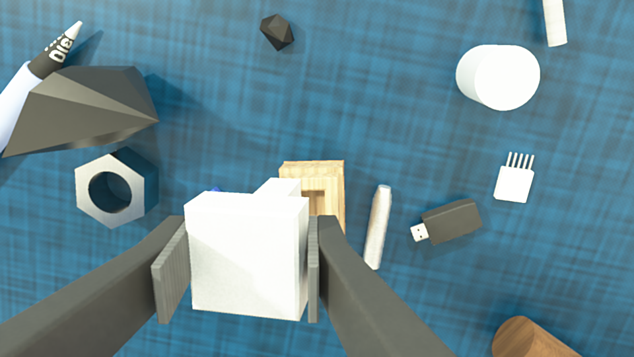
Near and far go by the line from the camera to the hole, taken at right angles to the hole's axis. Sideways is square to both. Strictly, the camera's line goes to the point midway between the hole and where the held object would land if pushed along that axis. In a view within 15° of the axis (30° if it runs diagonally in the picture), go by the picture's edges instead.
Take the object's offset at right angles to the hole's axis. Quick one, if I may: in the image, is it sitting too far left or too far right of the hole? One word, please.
left
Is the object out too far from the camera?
No
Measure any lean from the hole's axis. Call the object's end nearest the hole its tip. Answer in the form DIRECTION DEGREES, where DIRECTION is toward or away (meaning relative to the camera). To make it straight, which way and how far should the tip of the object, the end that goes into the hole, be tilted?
away 7
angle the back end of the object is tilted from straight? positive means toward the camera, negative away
-7°
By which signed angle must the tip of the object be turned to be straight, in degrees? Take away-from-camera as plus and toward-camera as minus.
+7°
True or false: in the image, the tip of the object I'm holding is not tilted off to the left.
True
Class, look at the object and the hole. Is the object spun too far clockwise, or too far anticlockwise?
clockwise
